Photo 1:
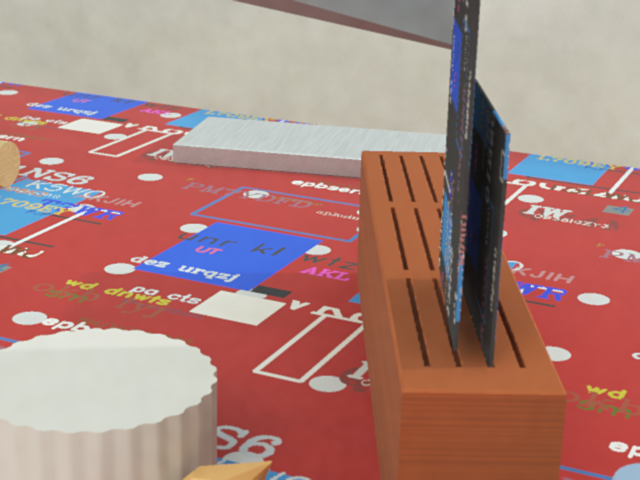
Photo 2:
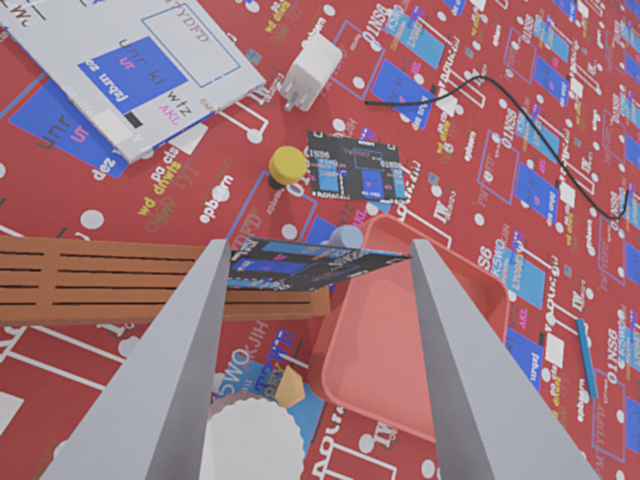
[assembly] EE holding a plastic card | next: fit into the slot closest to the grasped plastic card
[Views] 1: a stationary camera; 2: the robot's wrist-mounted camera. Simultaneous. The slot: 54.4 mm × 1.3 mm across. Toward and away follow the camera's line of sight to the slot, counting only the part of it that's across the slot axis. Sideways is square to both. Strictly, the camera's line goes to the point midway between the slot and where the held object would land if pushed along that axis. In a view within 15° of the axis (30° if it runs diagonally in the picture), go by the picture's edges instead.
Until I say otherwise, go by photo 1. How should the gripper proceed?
Turn the plastic card 2° anticlockwise, as seen from its rear end. Then push it straight in.
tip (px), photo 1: [447, 305]
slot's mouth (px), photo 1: [446, 318]
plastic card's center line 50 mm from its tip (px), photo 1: [460, 95]
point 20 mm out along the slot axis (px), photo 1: [451, 237]
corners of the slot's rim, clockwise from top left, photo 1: [432, 279], [437, 279], [461, 364], [456, 364]
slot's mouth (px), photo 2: [260, 289]
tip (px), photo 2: [262, 288]
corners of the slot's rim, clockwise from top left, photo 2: [207, 287], [307, 288], [307, 291], [207, 290]
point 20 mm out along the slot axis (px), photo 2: [272, 283]
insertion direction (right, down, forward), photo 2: [-0.41, 0.26, 0.88]
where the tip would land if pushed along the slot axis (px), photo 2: [260, 289]
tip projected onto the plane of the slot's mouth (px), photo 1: [446, 318]
